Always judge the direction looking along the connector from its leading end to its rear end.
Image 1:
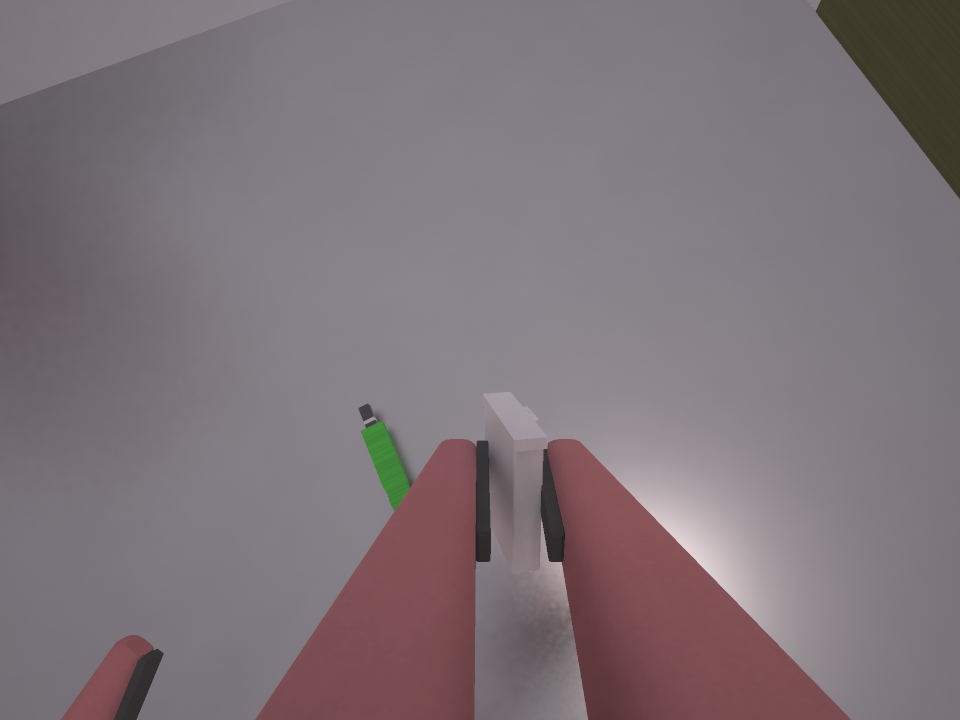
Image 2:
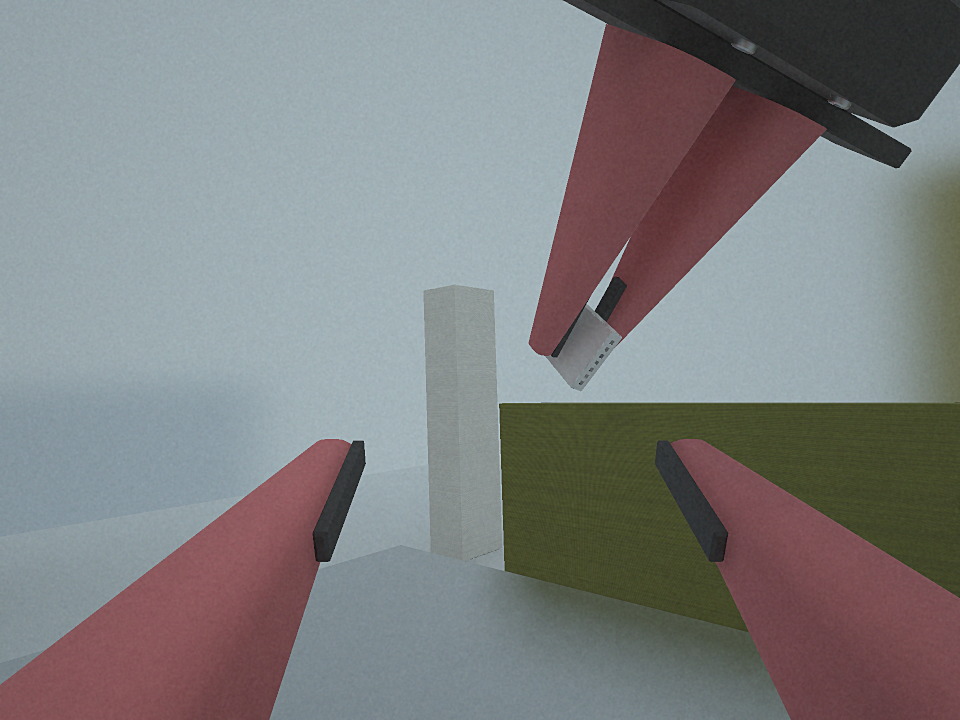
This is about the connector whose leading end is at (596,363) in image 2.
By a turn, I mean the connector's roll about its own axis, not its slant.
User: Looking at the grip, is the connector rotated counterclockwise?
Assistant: No
